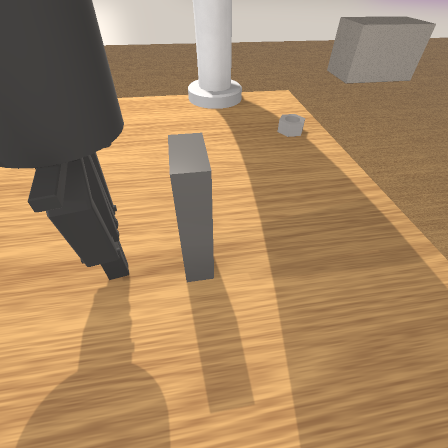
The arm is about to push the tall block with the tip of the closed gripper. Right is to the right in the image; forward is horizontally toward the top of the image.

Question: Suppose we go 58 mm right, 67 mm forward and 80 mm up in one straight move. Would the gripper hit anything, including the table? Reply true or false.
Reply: true
